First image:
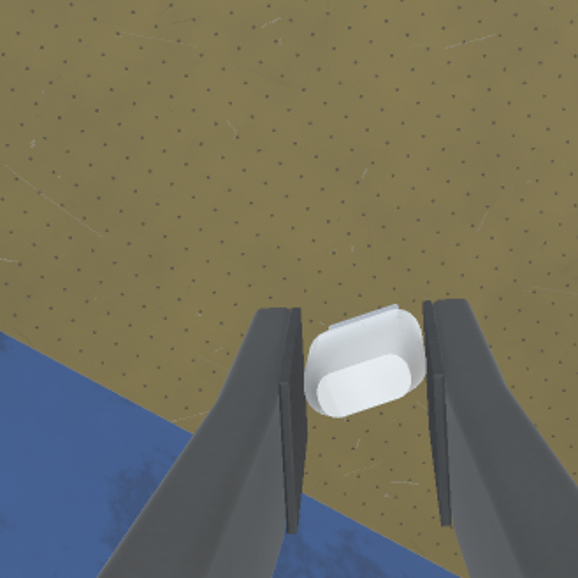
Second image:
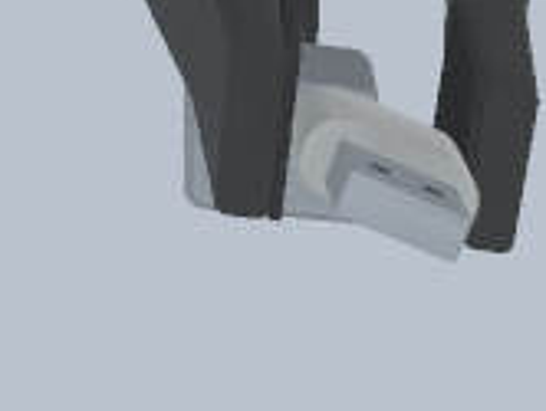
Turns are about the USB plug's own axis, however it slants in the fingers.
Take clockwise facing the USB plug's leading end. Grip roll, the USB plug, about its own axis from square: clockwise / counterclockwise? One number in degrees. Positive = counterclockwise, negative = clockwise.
-15
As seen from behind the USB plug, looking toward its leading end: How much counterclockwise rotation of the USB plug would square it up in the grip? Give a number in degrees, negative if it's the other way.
-15
